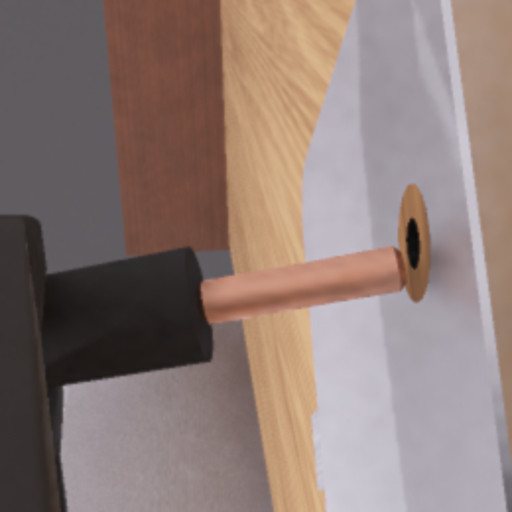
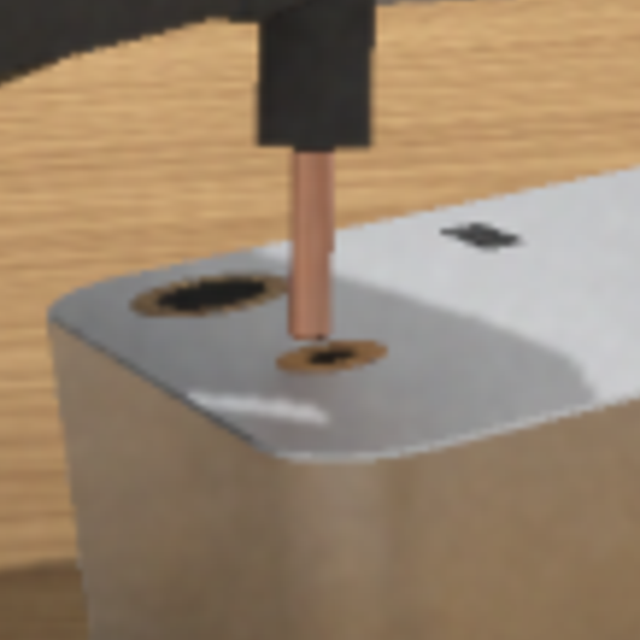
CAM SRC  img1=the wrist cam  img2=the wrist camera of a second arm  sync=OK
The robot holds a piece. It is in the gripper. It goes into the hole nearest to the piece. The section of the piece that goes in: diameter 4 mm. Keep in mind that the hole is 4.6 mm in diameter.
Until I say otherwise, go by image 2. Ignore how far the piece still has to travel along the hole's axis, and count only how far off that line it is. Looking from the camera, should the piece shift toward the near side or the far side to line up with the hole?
Near side

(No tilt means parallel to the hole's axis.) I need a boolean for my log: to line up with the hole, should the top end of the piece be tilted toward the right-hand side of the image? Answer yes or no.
no

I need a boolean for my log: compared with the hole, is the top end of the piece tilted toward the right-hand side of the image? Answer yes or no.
yes

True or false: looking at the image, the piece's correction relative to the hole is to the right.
True

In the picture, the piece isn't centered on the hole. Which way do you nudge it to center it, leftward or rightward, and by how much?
Rightward, 1.8 mm

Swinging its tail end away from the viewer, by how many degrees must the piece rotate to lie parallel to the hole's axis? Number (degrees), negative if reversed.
-9

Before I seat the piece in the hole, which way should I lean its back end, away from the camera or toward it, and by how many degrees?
Toward the camera, by 9 degrees.

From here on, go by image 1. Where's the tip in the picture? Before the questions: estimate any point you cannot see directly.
[403, 267]

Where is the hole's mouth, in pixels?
[413, 243]

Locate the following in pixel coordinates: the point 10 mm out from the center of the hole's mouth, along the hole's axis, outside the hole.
[298, 250]

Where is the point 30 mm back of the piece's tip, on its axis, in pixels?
[76, 326]

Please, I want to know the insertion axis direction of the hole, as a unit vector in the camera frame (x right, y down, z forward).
[1.00, -0.05, -0.07]

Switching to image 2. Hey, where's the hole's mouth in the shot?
[331, 356]

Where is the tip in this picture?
[309, 340]

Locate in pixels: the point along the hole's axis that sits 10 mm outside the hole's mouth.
[319, 251]

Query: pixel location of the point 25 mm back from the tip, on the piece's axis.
[315, 70]

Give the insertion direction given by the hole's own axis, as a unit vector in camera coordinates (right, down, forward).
[0.09, 0.98, 0.19]

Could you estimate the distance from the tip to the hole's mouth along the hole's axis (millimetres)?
1.3 mm

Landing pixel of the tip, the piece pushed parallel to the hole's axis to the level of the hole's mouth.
[311, 354]

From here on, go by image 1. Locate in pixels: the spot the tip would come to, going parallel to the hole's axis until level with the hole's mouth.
[419, 266]

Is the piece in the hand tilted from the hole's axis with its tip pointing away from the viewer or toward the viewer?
toward

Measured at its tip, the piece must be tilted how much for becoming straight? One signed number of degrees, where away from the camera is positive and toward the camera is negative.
+9°
